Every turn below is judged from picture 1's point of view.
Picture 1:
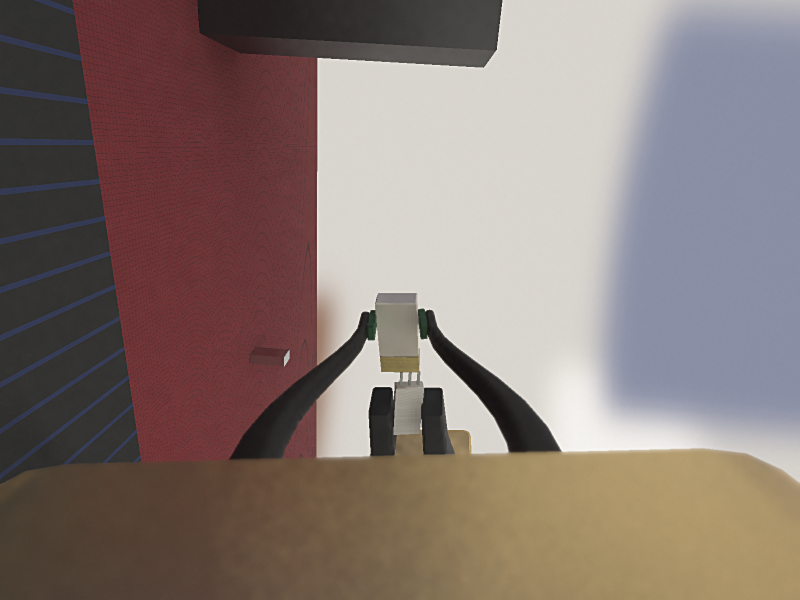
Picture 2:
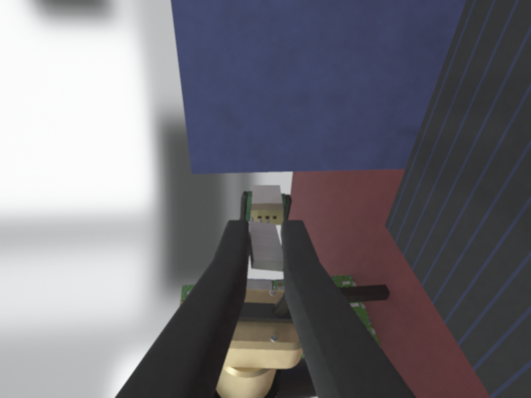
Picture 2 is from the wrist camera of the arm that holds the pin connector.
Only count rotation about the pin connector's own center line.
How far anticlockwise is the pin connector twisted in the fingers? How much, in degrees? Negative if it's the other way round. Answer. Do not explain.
12
